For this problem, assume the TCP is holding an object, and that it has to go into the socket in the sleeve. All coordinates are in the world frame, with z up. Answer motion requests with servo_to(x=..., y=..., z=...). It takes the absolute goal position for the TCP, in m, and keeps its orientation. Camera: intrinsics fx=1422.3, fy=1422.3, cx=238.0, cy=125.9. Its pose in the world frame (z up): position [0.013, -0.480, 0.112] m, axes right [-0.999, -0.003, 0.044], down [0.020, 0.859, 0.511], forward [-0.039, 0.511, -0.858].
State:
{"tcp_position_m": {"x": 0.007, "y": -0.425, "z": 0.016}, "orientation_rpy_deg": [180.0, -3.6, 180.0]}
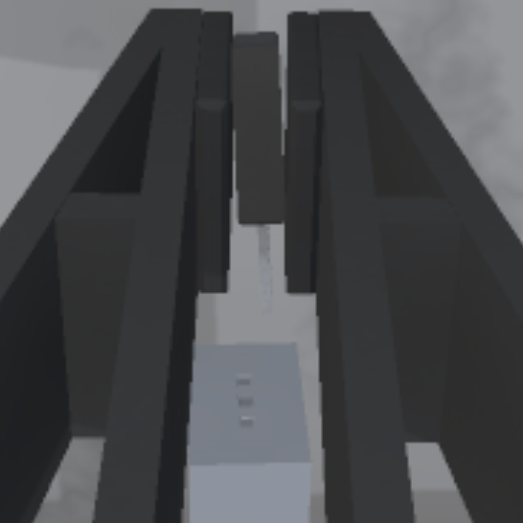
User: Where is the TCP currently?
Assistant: {"x": 0.007, "y": -0.425, "z": 0.016}
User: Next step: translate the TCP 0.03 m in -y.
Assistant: servo_to(x=0.007, y=-0.455, z=0.016)
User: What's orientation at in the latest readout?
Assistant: [180.0, -3.6, 180.0]
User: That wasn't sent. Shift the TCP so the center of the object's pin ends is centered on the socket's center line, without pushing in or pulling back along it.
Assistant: servo_to(x=0.008, y=-0.425, z=0.013)
